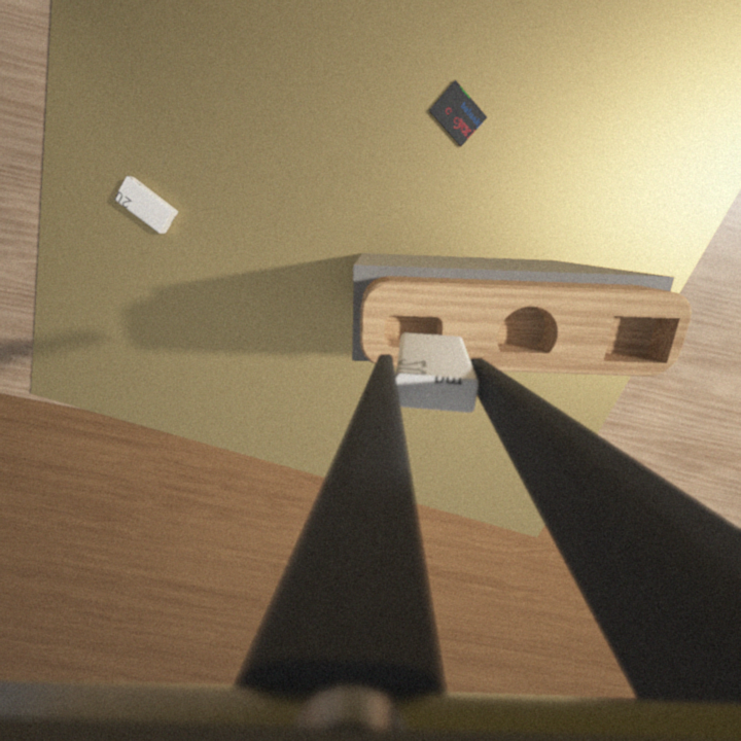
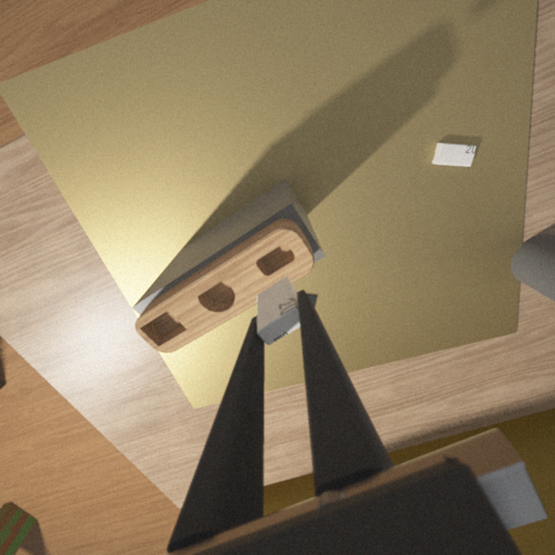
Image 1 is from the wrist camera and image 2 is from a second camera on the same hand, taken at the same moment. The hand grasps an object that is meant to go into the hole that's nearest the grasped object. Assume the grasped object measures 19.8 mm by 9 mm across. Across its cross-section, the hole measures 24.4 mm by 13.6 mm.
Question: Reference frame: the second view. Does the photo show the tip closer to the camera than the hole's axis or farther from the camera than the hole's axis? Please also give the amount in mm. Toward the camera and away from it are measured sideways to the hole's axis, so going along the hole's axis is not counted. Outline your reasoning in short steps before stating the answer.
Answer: The second view: tip at [275, 291], hole at [275, 260]
The first view: tip at [430, 347], hole at [413, 332]
Let g be the gap along the axis, d the offset away from the second view's camera, and s the offset to the right in the second view
s ≈ 0.0 mm
In the second view it looks 16.8 mm out along the axis: 0.39 g + 0.92 d = 16.8
In the first view it looks 6.8 mm out along the axis: 0.26 g - 0.52 d - 0.81 s = 6.8
Solving: g = 33.9 mm, d = 3.9 mm
=> 3.9 mm farther
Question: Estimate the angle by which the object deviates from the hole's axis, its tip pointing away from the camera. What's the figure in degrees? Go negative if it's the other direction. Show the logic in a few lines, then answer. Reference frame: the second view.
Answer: If it were straight, the object would be seen about 29° from end-on
It's seen about 25° from end-on
Its rear end leans 29 - 25 = 4° closer to the camera, so its tip points farther from the camera
=> 4
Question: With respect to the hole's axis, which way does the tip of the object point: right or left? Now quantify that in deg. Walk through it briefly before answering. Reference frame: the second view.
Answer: Tip at [275, 291]
30 mm back along its center line: [280, 320]
If it were straight, that would be at [276, 325]
The difference has a component of 4.5 px right
At about 2.29 px/mm, that's 4.5 / 2.29 = 2.0 mm
Its rear end leans asin(2.0 / 30) = 4° that way, so its tip points left
=> 4° left
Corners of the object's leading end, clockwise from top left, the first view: [401, 332], [462, 336], [459, 362], [399, 358]
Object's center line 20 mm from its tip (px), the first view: [432, 369]
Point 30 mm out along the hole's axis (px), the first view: [421, 353]
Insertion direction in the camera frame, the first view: [0.00, -0.31, 0.95]
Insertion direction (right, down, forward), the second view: [-0.02, -0.42, 0.91]
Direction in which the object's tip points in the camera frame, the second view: [-0.08, -0.34, 0.94]
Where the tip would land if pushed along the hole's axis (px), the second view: [275, 266]
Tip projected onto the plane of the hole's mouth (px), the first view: [419, 324]
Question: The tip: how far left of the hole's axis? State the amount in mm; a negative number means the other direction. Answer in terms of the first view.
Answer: -2.3
